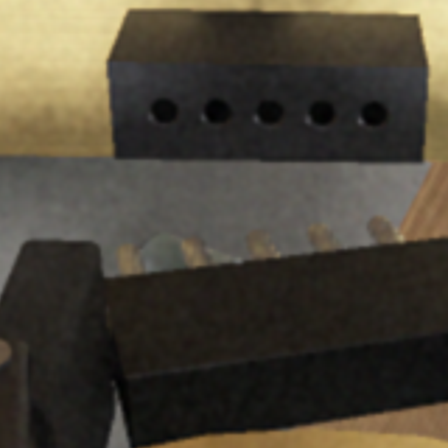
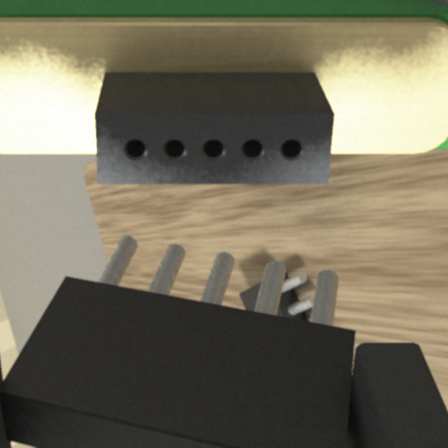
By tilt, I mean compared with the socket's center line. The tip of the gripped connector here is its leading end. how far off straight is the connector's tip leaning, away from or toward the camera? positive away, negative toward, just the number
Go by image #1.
+7°

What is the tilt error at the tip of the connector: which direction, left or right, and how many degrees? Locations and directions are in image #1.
Left, 15°

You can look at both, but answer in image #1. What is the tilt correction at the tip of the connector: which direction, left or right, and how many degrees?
Right, 15°

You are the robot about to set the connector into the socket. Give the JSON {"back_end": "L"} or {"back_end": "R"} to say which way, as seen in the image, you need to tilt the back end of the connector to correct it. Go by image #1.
{"back_end": "L"}
